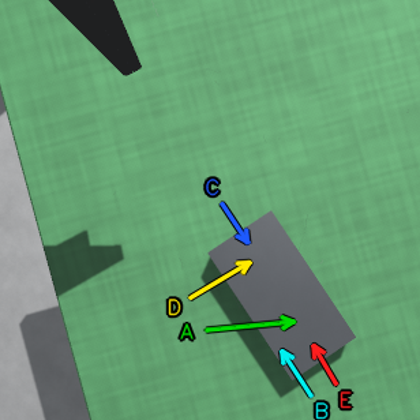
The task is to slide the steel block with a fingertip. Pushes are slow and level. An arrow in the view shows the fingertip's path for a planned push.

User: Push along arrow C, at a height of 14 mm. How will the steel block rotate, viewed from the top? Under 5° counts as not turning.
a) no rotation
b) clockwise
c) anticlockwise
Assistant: a

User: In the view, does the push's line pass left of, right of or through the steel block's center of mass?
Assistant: Through it

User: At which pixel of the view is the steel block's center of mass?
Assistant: [281, 292]

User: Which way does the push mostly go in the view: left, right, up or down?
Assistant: down

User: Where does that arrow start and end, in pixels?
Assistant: From [222, 203] to [247, 242]
